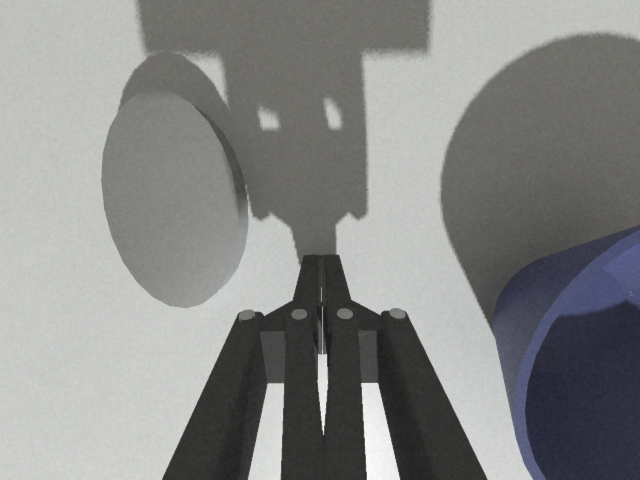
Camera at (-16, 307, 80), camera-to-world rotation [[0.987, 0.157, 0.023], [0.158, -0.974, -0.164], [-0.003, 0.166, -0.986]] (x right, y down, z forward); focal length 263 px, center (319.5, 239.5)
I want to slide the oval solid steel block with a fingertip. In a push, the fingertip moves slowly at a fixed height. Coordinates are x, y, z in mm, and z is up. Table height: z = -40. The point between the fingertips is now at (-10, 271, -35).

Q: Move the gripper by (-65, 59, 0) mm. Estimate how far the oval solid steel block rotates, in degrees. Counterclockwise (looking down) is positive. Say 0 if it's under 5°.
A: 33

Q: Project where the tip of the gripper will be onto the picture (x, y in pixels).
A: (188, 114)

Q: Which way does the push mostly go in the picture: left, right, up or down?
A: up

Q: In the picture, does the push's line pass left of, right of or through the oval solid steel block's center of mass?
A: Right of it
